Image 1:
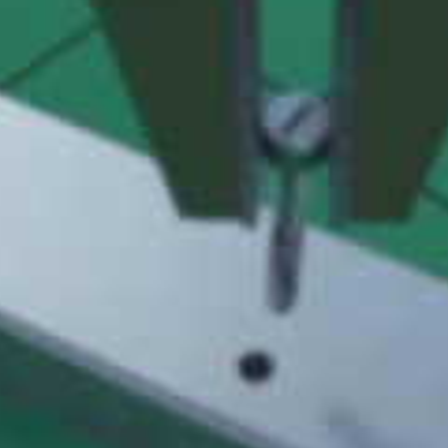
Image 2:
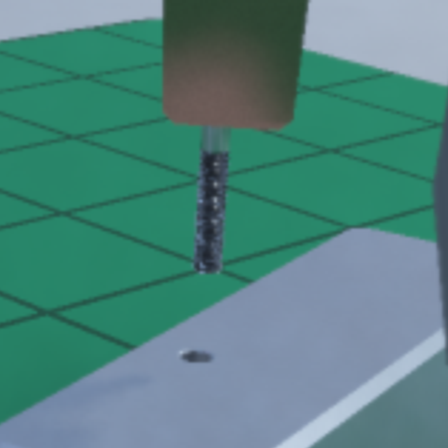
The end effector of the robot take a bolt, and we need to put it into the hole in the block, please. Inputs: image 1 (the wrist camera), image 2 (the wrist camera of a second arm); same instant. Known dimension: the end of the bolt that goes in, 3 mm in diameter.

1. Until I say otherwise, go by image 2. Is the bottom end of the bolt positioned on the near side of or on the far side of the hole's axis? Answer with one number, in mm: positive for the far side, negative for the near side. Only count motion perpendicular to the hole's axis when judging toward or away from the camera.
-2.4
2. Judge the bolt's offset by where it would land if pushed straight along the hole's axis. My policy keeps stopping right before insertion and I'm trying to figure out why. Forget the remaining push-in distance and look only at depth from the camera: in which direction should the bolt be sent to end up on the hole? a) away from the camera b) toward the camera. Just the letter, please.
a
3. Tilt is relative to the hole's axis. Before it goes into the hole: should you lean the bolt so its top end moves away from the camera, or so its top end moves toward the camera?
away
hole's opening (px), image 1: (256, 366)
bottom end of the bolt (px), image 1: (280, 302)
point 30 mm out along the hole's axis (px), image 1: (249, 164)
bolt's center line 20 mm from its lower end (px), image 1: (293, 157)
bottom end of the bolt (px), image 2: (207, 269)
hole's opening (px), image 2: (196, 355)
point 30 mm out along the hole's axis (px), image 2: (214, 69)
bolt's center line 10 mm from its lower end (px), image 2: (213, 174)
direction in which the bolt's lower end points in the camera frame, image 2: [-0.05, 0.87, 0.48]
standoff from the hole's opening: 10.3 mm
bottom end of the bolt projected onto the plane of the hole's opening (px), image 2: (201, 364)
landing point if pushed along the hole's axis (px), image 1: (281, 361)
